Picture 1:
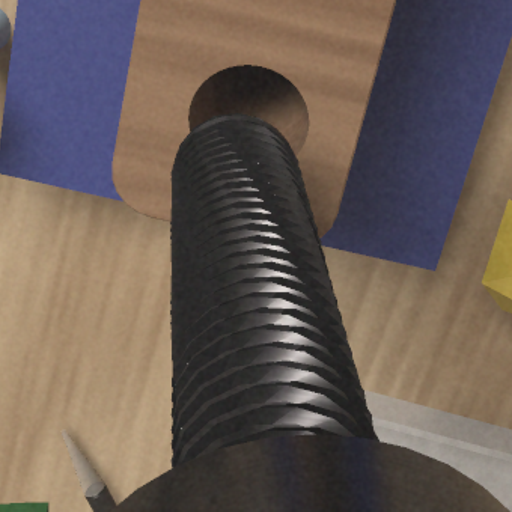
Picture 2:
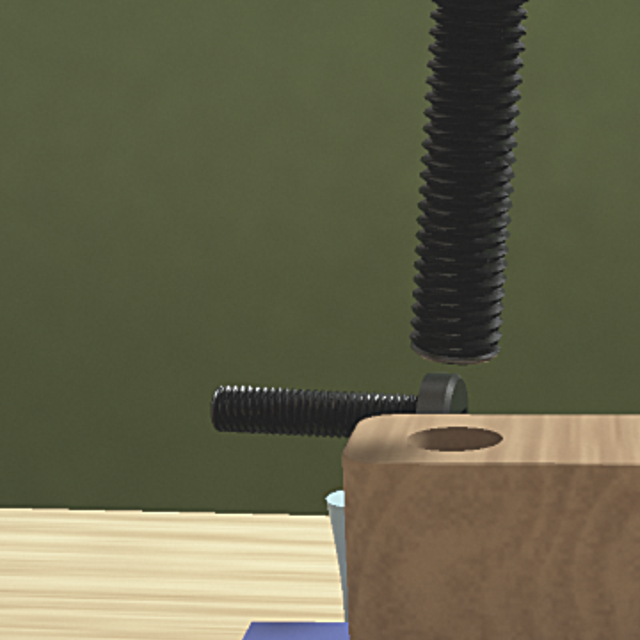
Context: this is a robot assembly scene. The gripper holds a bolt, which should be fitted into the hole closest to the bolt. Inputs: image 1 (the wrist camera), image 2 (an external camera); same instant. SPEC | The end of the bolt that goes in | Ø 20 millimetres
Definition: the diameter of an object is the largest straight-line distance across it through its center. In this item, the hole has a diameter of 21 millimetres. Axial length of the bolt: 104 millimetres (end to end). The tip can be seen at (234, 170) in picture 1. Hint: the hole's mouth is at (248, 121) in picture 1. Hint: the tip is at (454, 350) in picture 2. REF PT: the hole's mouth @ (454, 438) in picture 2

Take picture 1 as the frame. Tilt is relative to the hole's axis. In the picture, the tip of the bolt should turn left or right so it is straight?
right

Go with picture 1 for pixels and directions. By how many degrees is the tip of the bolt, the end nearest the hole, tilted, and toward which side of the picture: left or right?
7° to the left

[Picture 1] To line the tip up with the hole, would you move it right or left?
right

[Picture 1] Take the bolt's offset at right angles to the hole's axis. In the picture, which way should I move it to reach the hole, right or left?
right

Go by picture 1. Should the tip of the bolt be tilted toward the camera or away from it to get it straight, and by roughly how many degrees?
Toward the camera, 5°

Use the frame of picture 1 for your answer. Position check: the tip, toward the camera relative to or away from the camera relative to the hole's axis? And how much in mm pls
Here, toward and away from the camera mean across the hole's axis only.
0 mm
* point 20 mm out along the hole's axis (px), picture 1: (238, 174)
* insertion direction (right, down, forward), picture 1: [0.10, -0.37, 0.92]
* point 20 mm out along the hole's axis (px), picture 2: (453, 348)
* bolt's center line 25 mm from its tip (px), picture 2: (462, 237)
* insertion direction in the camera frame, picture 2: [0.01, 0.96, 0.28]
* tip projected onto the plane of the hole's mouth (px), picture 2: (455, 437)
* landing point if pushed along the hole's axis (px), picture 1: (244, 119)

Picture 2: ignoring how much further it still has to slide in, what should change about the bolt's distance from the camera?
make it closer
